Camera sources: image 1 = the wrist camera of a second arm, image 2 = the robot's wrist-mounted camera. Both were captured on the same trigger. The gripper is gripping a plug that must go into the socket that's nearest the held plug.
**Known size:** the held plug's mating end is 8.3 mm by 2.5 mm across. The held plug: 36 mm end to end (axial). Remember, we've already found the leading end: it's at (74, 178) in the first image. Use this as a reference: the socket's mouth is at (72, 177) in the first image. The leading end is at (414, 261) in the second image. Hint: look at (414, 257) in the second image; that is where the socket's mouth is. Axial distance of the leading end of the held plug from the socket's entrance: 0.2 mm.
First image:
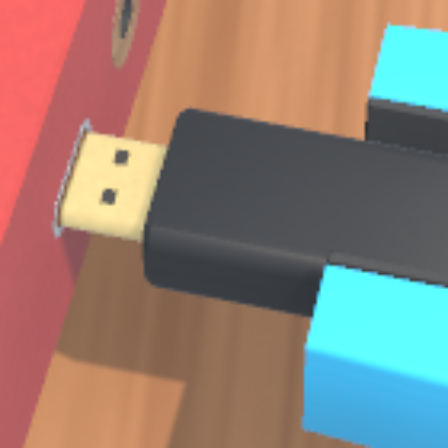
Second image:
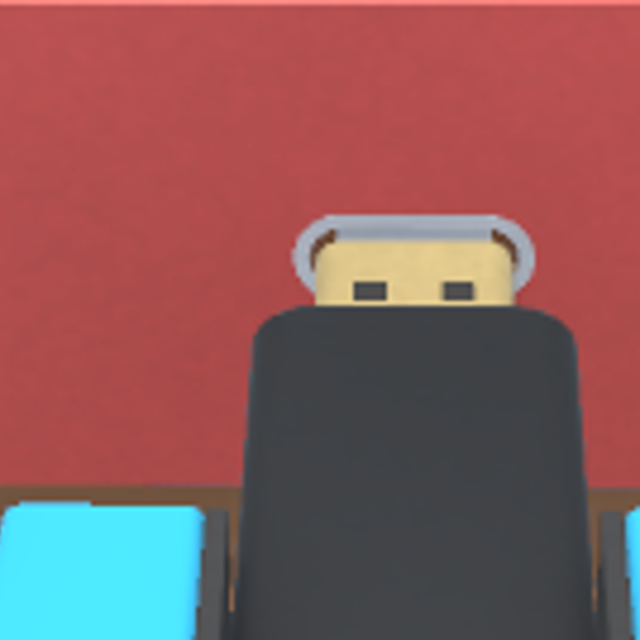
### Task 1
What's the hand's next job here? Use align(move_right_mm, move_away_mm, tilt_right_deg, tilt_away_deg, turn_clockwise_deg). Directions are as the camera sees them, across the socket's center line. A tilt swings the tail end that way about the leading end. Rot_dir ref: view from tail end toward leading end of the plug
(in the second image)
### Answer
align(0.0, 0.0, 0, 0, 0)
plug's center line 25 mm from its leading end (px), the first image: (397, 240)
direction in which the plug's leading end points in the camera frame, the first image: [-0.97, -0.19, 0.12]
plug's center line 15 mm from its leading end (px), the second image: (414, 538)
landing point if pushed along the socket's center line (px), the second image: (414, 258)
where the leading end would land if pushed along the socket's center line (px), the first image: (72, 177)
